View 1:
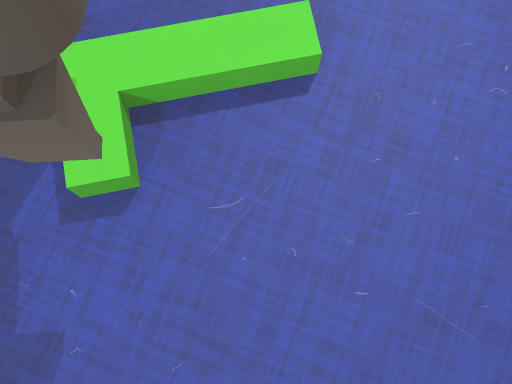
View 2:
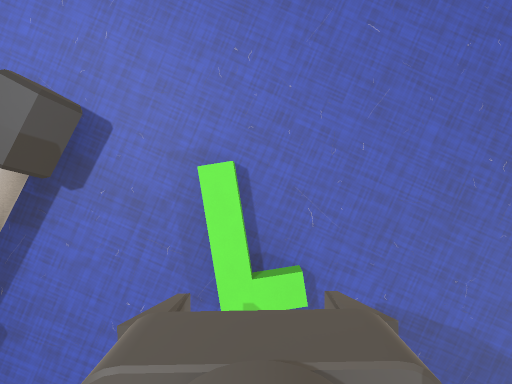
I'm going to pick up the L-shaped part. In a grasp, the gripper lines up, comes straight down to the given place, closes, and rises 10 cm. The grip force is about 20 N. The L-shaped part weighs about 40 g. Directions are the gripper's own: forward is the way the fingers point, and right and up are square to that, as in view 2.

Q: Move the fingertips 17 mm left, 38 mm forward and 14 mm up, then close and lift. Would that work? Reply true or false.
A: false

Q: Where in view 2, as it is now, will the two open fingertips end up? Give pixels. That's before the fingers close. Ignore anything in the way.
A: (174, 262) and (282, 260)
